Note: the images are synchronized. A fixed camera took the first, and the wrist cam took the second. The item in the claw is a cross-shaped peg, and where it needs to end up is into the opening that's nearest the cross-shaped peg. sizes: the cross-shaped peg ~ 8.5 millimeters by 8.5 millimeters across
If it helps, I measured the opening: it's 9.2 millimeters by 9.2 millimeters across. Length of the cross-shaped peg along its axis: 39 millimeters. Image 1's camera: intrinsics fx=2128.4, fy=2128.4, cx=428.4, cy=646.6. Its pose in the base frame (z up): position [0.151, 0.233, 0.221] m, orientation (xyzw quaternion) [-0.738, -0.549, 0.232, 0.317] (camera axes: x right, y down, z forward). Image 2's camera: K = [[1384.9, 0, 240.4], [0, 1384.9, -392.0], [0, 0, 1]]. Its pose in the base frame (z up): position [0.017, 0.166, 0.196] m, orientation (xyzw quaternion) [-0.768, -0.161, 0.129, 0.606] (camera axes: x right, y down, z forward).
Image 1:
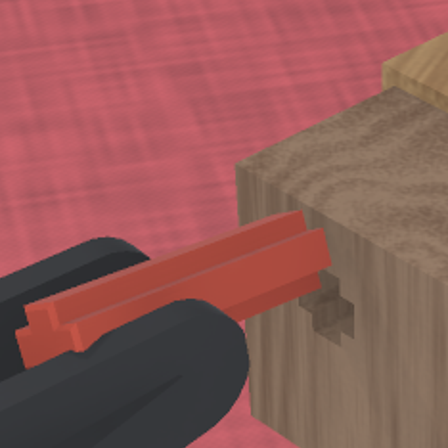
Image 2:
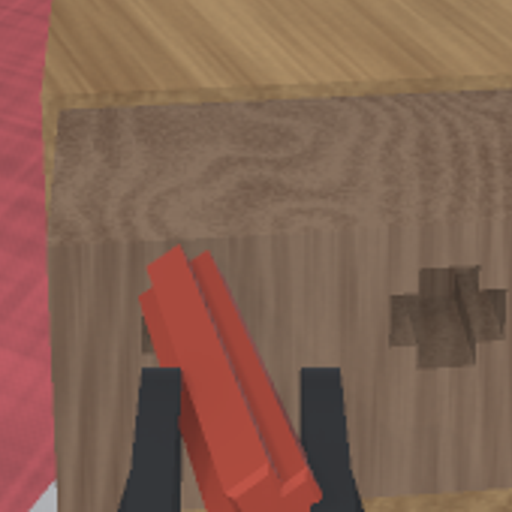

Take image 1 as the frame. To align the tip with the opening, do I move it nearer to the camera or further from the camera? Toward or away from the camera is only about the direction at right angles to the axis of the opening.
further

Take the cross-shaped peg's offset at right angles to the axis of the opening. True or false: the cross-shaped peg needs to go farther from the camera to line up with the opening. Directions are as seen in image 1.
True

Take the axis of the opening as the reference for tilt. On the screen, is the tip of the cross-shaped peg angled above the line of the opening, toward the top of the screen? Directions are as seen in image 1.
No

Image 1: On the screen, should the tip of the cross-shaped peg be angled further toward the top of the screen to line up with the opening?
Yes

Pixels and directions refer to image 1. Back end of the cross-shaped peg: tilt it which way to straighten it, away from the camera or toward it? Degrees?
Away from the camera, 16°

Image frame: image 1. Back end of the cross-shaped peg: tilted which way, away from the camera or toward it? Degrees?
Toward the camera, 16°

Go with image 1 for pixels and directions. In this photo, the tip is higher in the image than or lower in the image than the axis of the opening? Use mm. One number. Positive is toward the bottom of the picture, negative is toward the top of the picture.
-6.5

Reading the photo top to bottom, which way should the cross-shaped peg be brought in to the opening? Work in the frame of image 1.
Toward the bottom

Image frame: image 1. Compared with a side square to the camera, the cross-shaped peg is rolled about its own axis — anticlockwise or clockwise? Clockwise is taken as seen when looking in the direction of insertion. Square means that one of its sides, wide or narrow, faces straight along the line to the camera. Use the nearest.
clockwise

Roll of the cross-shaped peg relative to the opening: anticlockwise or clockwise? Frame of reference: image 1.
anticlockwise

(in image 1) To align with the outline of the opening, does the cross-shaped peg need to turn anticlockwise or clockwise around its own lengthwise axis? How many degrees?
27 deg clockwise

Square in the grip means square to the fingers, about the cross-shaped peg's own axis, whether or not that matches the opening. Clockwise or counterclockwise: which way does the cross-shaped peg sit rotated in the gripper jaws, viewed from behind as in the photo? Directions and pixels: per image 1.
Counterclockwise

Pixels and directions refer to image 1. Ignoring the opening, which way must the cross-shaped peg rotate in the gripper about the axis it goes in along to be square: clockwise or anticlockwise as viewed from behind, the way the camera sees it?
clockwise
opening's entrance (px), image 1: (325, 304)
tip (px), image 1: (300, 249)
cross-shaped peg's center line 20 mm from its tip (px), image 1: (178, 297)
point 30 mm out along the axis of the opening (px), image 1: (113, 420)
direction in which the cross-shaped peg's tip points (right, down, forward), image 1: [0.57, -0.38, 0.73]
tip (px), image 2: (181, 286)
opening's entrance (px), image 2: (184, 333)
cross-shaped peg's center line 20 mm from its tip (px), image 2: (222, 391)
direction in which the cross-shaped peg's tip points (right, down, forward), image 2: [-0.23, 0.00, 0.97]
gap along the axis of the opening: 3.1 mm
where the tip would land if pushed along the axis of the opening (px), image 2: (180, 265)
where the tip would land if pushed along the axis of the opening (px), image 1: (321, 238)

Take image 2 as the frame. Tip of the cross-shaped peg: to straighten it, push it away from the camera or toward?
Toward

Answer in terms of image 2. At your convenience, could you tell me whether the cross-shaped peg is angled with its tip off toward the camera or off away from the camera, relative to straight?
Away
